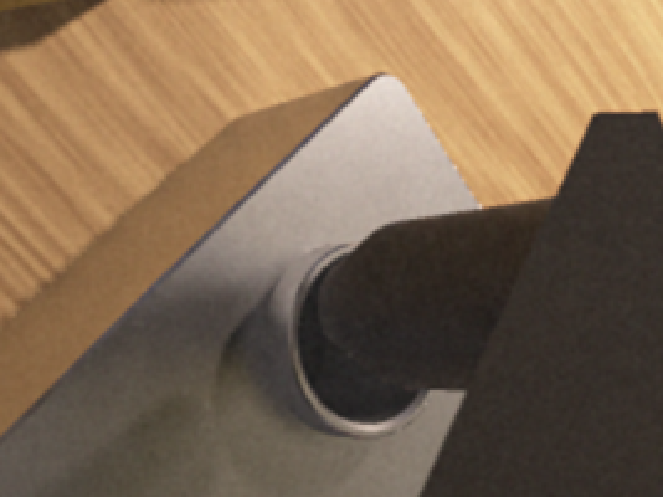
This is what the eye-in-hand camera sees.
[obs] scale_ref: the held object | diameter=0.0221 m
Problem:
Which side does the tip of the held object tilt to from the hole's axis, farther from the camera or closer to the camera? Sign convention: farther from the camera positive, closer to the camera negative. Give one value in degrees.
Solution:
6
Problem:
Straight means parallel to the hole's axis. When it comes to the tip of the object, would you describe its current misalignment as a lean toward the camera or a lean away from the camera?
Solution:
Away
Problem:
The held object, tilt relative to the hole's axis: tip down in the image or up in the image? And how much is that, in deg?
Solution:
up, 1°
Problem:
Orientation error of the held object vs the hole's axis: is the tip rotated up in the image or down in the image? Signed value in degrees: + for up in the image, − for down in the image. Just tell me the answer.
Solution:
1
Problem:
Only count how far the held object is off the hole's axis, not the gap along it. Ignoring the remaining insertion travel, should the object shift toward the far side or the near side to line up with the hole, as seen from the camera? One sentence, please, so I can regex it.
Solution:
It should shift toward the far side.
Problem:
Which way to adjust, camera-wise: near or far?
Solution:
Far.
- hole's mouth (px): [371, 340]
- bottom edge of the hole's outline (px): [377, 424]
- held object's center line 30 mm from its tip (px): [493, 300]
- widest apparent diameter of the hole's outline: 170 px
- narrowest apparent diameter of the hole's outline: 133 px
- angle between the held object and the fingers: 57°
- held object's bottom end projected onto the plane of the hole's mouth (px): [327, 308]
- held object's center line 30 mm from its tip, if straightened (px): [511, 296]
